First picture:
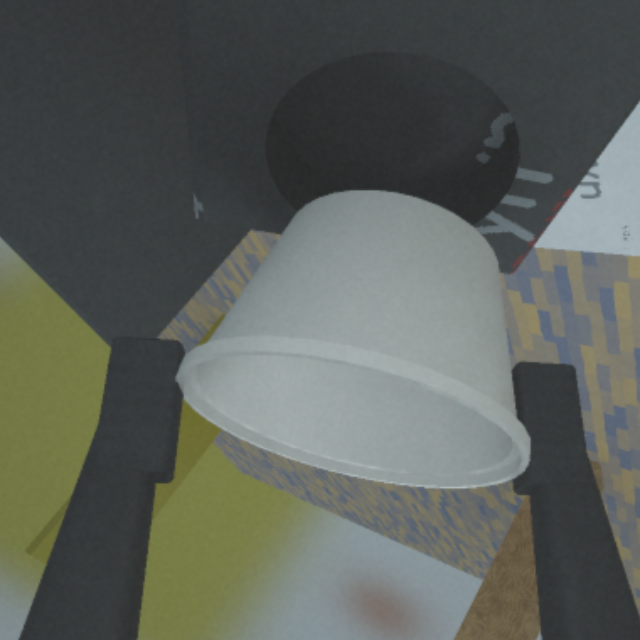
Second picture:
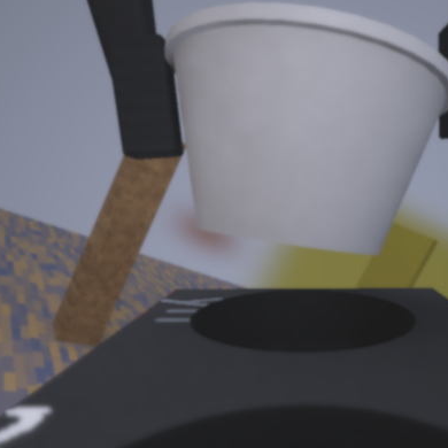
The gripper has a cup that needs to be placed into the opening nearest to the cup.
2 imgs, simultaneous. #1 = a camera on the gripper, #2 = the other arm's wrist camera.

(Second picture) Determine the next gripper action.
Tilt the cup's rear end 9° left and 4° to the near side, pivoting on its leading end. Move the cup 2.6 mm right and 8.7 mm to the near side. Then guide it straight in.
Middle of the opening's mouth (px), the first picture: [391, 166]
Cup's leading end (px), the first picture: [391, 264]
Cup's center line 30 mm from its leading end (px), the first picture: [351, 428]
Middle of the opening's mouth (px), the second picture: [302, 313]
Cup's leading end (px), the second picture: [288, 240]
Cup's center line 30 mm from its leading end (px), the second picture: [310, 85]
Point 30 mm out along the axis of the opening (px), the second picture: [301, 145]
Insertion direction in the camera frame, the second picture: [0.01, 0.98, 0.21]
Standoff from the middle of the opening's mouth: 12.7 mm
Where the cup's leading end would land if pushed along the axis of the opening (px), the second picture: [289, 302]
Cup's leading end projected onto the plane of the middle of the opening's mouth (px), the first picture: [394, 205]
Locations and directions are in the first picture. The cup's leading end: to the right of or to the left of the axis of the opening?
Right
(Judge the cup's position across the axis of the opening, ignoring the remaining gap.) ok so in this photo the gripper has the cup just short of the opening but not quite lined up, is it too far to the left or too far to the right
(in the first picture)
too far to the right
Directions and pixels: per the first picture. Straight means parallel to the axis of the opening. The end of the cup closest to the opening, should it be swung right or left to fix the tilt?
It should be swung left.
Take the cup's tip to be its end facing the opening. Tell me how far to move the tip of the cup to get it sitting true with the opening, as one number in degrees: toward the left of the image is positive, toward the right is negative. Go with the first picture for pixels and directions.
9°
